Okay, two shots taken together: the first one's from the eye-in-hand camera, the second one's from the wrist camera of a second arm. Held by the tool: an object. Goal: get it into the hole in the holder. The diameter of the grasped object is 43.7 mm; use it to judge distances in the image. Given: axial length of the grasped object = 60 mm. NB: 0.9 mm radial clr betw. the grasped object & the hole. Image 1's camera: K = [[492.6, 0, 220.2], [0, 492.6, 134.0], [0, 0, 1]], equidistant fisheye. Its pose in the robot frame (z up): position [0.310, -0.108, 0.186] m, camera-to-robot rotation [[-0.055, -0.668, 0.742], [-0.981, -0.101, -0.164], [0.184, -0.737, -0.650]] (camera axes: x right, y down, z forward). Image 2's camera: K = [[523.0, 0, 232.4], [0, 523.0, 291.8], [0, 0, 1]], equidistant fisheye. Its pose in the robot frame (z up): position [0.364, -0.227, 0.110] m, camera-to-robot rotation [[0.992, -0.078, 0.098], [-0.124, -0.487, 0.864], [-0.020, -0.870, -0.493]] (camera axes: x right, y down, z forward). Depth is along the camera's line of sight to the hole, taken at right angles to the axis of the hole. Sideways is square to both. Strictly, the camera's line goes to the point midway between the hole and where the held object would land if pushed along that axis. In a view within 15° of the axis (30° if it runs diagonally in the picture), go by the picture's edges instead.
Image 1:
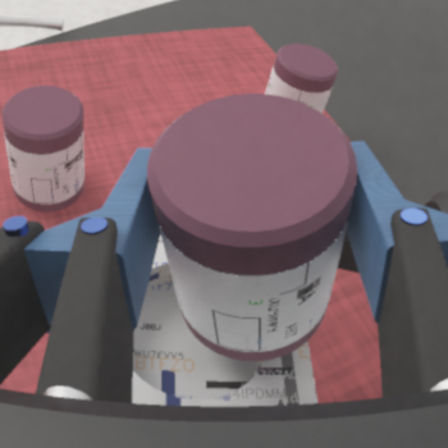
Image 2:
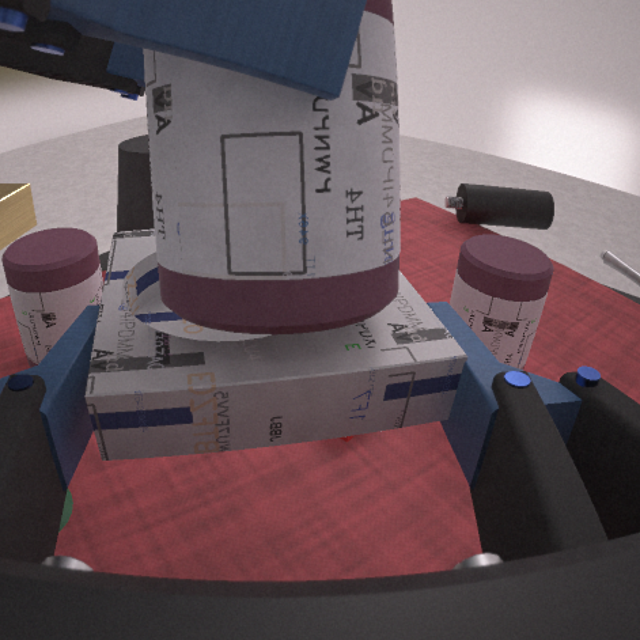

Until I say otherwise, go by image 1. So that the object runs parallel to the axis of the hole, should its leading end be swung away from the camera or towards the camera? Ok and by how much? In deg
towards, 6°
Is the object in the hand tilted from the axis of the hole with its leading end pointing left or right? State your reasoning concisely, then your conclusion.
Leading end at (253, 296)
50 mm back along its center line: (252, 184)
If it were straight, that would be at (309, 184)
The difference has a component of 52.8 px left
At about 4.54 px/mm, that's 52.8 / 4.54 = 11.6 mm
Its rear end leans asin(11.6 / 50) = 13° that way, so its leading end points right
=> right
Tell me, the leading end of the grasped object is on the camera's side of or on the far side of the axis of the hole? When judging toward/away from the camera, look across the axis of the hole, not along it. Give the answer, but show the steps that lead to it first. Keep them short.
Image 1: leading end at (253, 296), hole at (193, 326)
Image 2: leading end at (279, 297), hole at (225, 280)
Let g be the gap along the axis, d the offset away from image 1's camera, and s the offset to the right in image 1
s ≈ 12.4 mm
In image 1 it looks 14.3 mm out along the axis: 0.46 g + 0.88 d - 0.08 s = 14.3
In image 2 it looks -3.4 mm out along the axis: 0.87 g - 0.16 d - 0.46 s = -3.4
Solving: g = 5.3 mm, d = 14.6 mm
=> far side
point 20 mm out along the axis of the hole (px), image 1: (206, 292)
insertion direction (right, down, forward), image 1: [-0.20, 0.74, 0.65]
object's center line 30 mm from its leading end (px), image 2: (273, 132)
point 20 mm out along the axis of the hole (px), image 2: (223, 192)
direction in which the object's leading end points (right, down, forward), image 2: [0.05, 0.96, 0.27]
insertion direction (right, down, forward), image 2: [0.02, 0.86, 0.51]
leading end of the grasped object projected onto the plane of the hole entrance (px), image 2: (278, 320)
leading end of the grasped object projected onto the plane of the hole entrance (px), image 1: (249, 304)
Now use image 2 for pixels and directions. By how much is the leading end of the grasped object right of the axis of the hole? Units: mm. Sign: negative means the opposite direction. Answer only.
+10.7
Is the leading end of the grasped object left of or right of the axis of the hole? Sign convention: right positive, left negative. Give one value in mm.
+10.7
